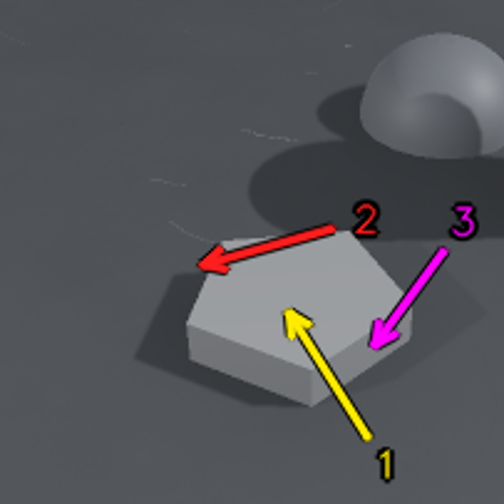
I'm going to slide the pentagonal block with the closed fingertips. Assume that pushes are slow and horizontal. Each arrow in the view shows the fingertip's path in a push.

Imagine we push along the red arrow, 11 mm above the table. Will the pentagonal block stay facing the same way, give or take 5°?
No.
